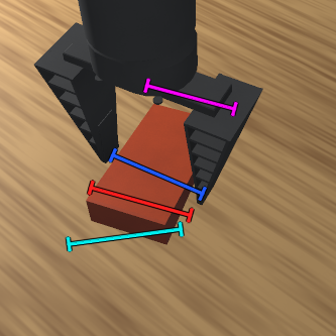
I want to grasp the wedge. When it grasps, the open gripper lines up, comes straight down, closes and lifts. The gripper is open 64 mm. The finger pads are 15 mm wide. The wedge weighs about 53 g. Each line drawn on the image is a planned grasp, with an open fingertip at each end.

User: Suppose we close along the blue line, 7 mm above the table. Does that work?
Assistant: Yes
